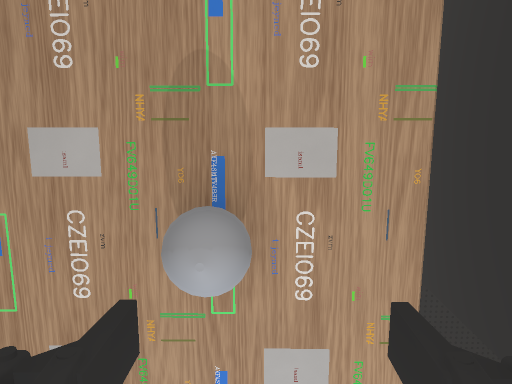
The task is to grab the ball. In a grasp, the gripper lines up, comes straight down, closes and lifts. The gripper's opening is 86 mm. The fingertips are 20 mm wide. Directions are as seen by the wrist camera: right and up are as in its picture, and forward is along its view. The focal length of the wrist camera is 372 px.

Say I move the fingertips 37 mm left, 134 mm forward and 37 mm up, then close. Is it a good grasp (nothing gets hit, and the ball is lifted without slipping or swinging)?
No

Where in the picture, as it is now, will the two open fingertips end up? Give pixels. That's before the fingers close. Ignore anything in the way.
(145, 205) and (267, 205)
